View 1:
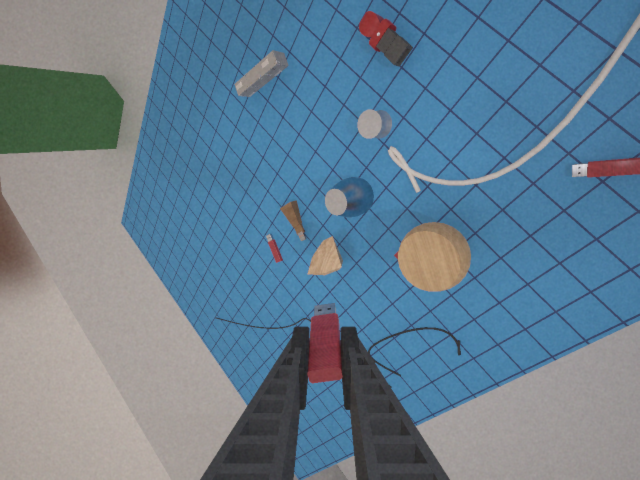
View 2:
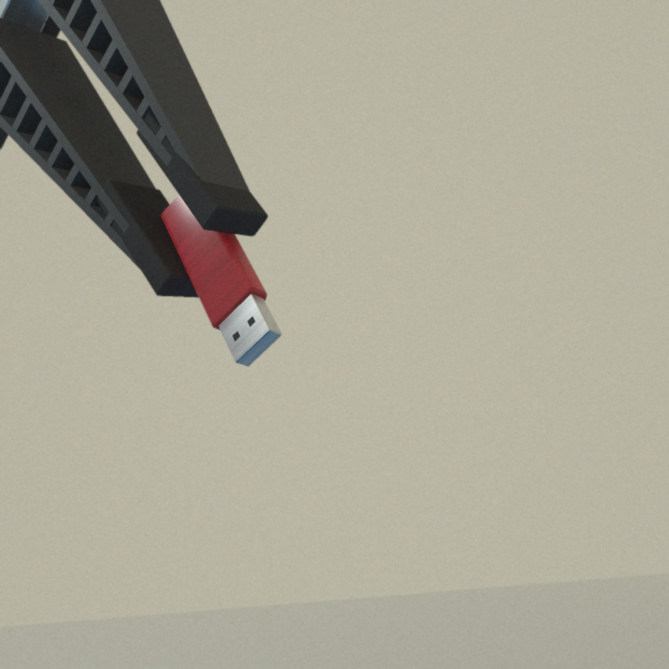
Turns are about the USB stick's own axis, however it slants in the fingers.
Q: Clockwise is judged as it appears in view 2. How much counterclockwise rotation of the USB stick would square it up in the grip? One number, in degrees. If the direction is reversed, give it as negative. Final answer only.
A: 10
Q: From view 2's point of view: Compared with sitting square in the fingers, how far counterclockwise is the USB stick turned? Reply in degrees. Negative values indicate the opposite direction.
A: -10
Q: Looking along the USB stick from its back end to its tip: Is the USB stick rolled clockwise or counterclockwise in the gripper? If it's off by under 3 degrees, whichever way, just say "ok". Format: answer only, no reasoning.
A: counterclockwise
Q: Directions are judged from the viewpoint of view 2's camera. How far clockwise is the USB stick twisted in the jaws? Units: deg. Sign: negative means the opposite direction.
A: 10
